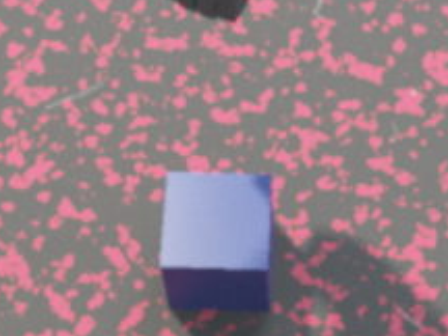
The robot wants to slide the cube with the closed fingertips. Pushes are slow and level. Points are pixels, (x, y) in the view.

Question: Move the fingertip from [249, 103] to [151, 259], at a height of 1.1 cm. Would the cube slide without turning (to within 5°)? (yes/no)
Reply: no
